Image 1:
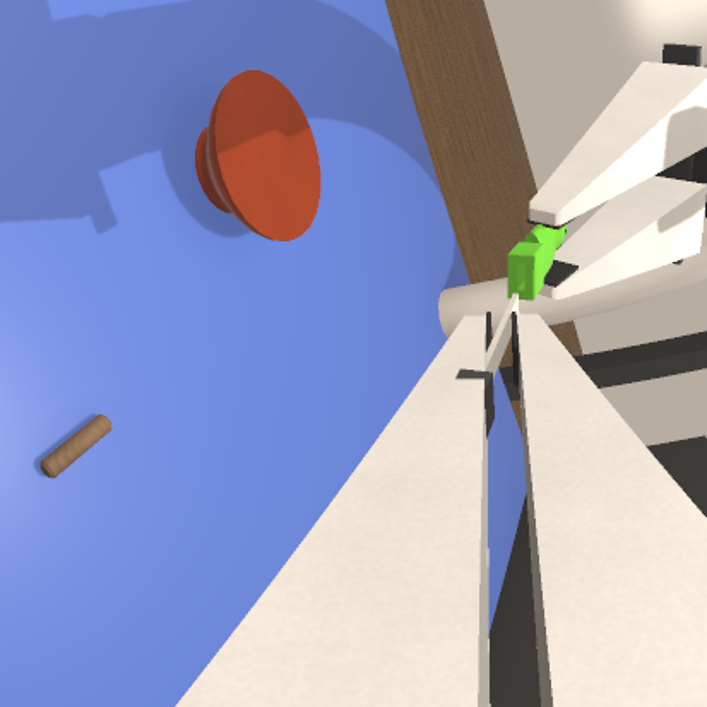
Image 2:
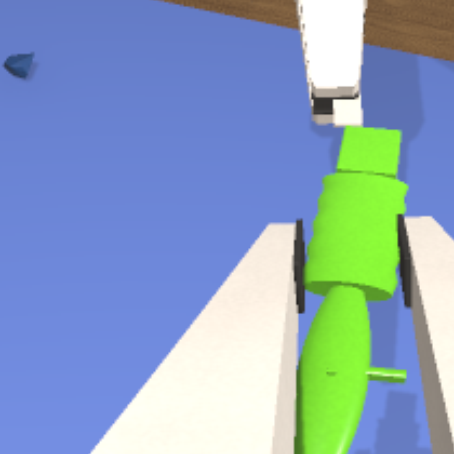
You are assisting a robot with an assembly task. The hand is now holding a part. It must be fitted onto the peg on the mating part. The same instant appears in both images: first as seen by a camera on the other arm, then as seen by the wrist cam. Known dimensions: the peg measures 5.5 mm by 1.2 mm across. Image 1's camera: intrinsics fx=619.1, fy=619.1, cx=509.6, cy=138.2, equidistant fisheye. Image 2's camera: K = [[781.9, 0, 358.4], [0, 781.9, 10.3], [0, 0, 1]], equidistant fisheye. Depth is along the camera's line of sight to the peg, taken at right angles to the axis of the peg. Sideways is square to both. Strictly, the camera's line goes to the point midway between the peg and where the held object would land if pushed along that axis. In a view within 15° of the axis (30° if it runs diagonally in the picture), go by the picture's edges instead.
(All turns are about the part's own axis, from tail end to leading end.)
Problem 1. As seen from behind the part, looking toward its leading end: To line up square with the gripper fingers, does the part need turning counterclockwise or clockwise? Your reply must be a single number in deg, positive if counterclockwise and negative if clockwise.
+3
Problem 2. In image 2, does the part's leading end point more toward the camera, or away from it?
away
